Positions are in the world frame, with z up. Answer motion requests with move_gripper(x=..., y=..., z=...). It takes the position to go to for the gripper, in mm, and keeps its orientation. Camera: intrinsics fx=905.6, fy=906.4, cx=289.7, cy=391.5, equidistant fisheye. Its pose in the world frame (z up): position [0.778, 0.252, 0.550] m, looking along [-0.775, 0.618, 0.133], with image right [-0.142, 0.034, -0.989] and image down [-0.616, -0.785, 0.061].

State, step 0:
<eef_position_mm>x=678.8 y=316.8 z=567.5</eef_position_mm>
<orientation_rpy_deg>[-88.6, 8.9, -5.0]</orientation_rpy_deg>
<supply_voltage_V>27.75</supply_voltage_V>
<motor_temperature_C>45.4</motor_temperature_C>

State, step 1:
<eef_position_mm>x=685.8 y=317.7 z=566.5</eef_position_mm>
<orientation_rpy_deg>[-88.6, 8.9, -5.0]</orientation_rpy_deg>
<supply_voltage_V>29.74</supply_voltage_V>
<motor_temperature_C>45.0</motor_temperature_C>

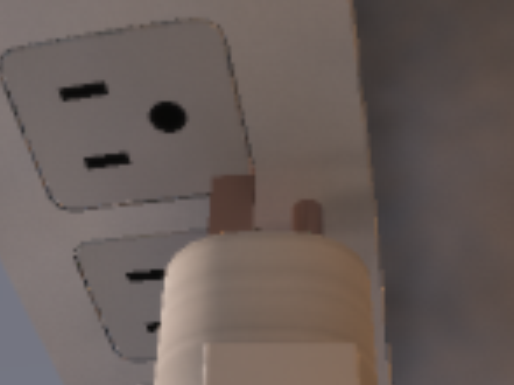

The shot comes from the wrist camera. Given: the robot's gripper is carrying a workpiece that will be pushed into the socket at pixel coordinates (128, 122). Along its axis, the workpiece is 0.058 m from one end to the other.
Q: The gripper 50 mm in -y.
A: move_gripper(x=685.8, y=267.7, z=566.5)
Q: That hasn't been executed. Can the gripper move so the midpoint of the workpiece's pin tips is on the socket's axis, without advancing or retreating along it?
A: move_gripper(x=704.0, y=317.7, z=584.1)
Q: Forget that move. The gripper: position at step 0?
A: x=678.8 y=316.8 z=567.5
